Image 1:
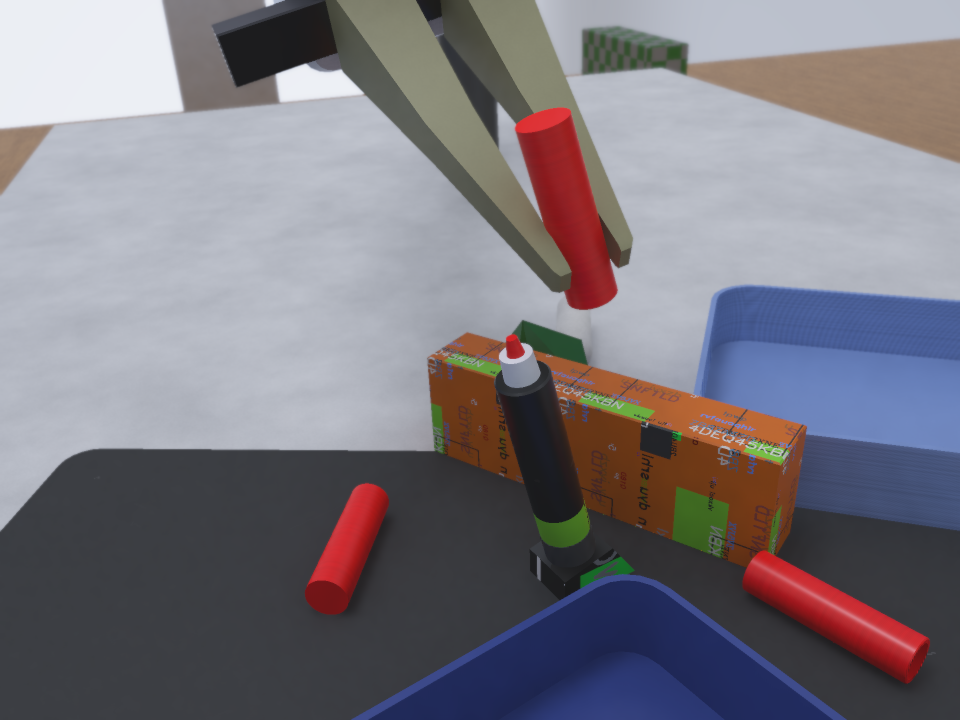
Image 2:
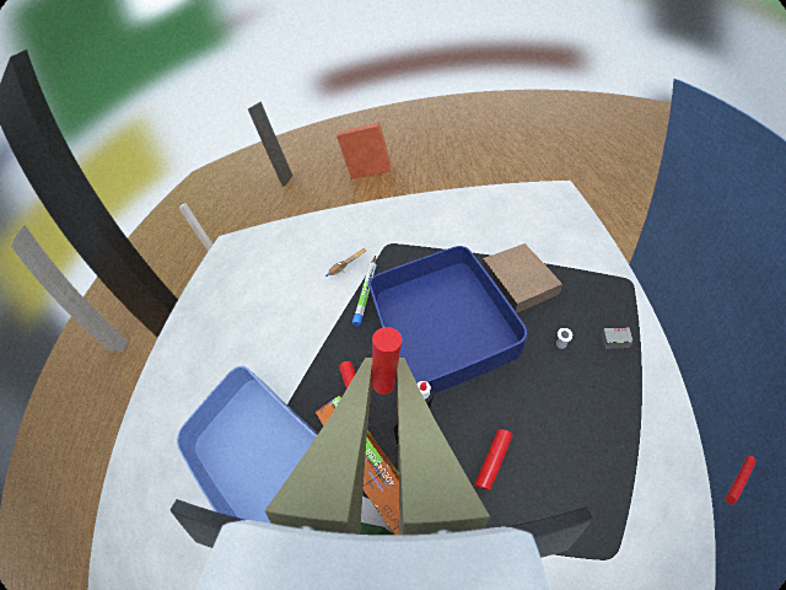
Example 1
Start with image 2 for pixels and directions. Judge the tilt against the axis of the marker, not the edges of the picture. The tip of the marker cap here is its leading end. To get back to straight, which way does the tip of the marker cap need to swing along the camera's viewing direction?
Toward the camera
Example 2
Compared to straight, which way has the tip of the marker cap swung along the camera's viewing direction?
Away from the camera
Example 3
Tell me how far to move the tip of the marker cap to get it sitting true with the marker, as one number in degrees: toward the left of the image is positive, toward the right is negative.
-3°
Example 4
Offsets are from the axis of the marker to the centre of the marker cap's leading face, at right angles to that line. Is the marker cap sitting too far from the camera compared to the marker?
No
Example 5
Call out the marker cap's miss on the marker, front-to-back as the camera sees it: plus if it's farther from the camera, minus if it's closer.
-4 mm
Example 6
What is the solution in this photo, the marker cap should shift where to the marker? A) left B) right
B
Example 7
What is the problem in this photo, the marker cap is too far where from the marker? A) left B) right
A
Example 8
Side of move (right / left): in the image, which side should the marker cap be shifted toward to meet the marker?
Right
